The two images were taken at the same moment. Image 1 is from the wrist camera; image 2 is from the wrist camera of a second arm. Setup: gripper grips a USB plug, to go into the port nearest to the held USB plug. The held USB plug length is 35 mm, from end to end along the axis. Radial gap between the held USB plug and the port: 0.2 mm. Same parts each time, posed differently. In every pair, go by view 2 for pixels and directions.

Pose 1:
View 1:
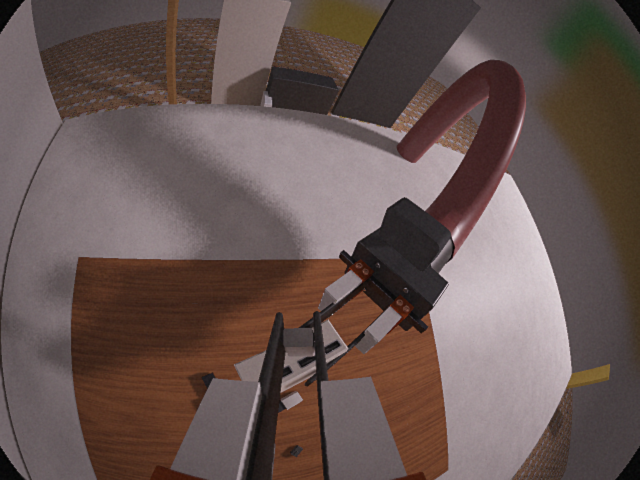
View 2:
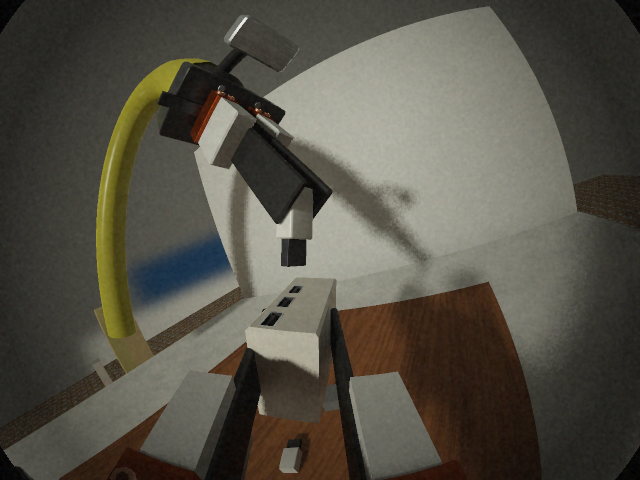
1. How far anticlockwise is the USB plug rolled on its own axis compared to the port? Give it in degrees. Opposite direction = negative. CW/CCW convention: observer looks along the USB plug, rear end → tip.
-29
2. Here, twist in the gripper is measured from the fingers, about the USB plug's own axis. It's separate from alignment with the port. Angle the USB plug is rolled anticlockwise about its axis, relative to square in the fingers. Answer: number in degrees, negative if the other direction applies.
-1
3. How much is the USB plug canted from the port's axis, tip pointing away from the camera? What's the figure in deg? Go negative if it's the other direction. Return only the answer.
-7
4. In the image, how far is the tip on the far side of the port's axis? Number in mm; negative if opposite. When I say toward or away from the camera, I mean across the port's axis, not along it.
+2
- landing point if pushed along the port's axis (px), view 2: (294, 300)
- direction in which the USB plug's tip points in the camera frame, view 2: [-0.03, 1.00, -0.03]

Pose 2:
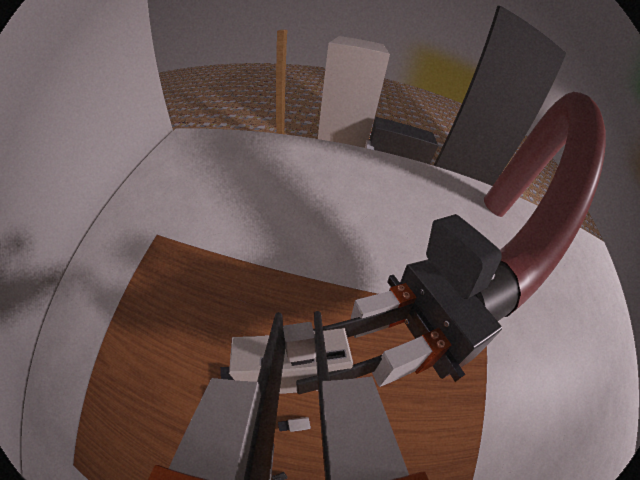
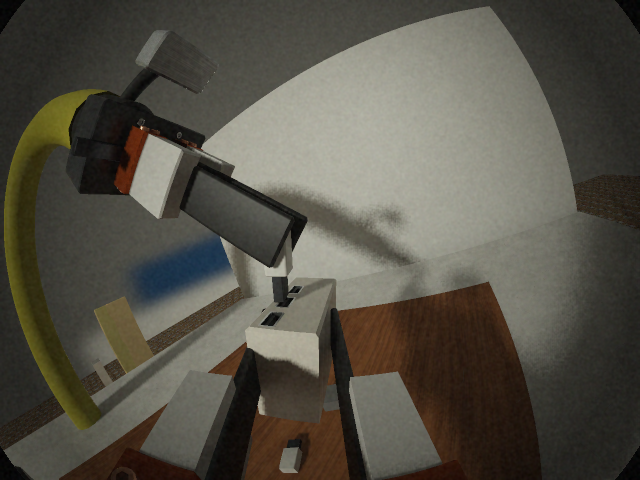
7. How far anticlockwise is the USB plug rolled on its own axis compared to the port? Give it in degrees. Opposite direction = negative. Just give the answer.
+5
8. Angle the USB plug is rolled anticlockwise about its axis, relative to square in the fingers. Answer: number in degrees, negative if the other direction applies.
+9
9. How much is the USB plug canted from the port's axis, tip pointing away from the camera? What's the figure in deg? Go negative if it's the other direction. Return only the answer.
+1
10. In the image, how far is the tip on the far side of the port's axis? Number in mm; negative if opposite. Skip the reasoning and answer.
+2
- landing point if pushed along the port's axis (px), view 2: (281, 300)
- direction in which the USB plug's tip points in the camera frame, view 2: [0.04, 0.99, 0.13]
